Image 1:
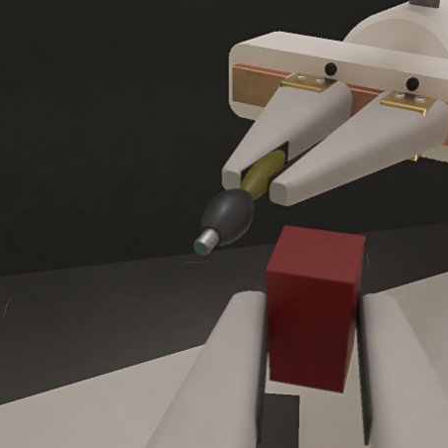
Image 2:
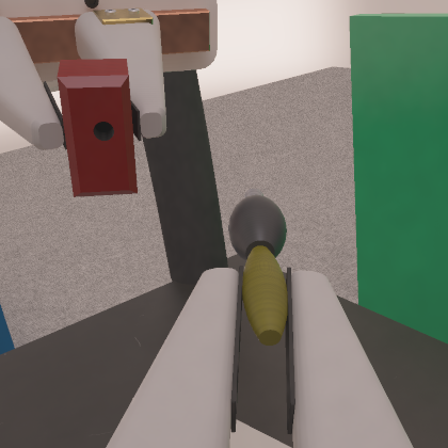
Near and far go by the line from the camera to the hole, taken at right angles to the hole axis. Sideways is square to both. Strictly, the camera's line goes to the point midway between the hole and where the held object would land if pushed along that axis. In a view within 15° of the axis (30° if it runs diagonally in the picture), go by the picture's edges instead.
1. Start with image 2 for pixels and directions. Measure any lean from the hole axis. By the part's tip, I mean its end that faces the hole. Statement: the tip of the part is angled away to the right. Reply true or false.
true

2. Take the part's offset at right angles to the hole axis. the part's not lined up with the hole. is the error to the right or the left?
to the right

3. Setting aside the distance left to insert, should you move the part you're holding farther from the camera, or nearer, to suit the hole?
Nearer
